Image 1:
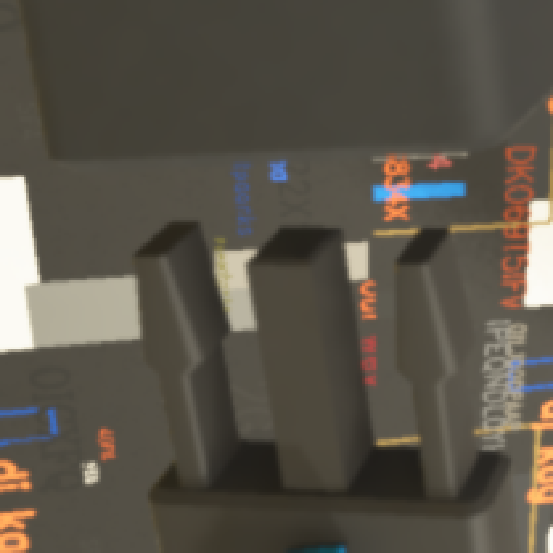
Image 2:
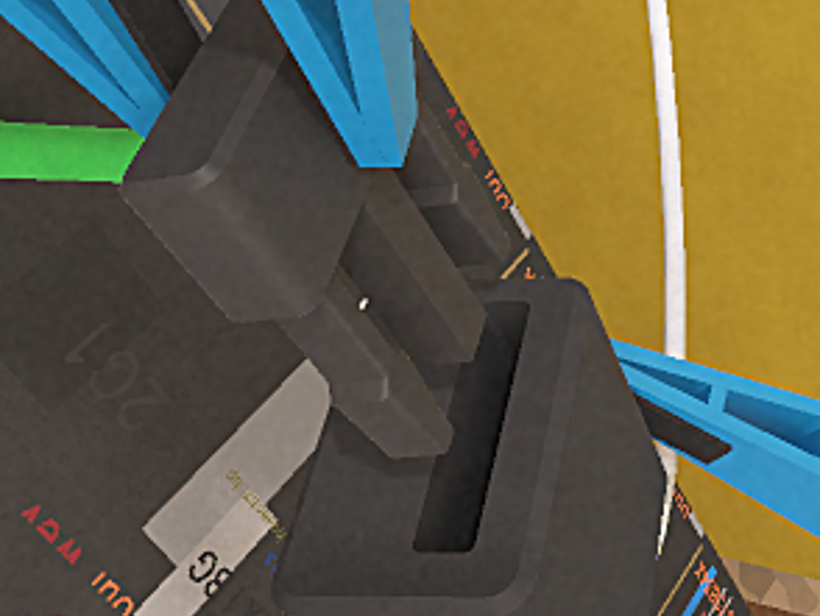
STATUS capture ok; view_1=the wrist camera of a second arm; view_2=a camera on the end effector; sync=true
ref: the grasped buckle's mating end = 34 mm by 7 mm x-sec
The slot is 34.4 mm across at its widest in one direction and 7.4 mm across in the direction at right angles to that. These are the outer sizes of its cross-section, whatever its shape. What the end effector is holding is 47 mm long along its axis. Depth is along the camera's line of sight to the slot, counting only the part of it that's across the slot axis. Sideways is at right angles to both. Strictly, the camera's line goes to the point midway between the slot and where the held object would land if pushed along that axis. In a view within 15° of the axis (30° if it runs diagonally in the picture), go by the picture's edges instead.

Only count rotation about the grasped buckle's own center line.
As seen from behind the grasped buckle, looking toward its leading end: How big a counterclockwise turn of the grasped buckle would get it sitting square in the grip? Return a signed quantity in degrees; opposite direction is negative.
1
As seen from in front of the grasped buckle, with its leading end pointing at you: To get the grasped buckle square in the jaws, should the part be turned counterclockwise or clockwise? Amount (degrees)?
Clockwise, 1 degree
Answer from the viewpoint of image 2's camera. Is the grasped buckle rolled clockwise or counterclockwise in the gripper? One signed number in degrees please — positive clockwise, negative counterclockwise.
1
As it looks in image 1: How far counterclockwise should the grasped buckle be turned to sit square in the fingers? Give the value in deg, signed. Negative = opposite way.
-1
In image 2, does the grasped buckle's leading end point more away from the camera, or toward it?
Away
